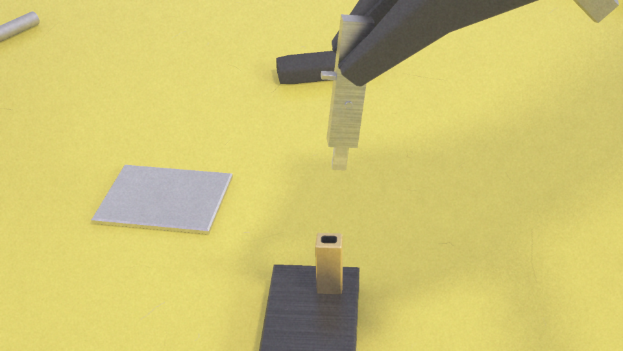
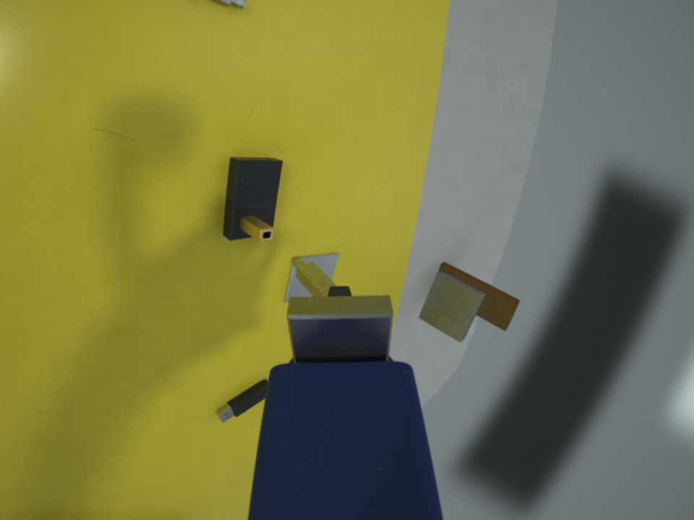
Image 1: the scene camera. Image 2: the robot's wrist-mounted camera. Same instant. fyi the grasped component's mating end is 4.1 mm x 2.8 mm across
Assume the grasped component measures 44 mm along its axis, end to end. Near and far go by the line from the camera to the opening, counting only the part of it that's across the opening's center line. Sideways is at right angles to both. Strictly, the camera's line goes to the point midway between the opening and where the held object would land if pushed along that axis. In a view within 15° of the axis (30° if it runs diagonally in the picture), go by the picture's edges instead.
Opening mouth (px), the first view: [328, 239]
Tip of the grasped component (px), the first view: [338, 168]
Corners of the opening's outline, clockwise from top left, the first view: [322, 235], [336, 236], [336, 243], [321, 242]
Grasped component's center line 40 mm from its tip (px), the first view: [356, 31]
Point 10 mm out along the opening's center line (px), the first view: [328, 213]
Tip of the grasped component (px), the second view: [294, 258]
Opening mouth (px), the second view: [266, 235]
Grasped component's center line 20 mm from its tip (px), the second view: [320, 286]
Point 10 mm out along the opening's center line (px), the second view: [278, 242]
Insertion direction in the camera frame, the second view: [-0.72, -0.41, 0.56]
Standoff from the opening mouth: 26.2 mm
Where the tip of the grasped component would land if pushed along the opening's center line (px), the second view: [261, 236]
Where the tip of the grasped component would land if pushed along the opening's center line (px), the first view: [339, 238]
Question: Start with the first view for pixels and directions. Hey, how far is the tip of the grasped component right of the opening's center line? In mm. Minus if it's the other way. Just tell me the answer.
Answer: 3.1
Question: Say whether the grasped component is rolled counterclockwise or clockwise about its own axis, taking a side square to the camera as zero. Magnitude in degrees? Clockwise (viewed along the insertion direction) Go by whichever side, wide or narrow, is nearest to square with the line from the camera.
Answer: Counterclockwise, 9.9°
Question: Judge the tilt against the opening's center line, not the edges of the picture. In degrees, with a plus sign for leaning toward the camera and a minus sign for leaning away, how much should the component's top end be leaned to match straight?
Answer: +7.6°
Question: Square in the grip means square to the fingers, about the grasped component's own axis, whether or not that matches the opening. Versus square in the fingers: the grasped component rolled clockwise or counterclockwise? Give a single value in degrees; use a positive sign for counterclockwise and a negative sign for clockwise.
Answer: -5.3
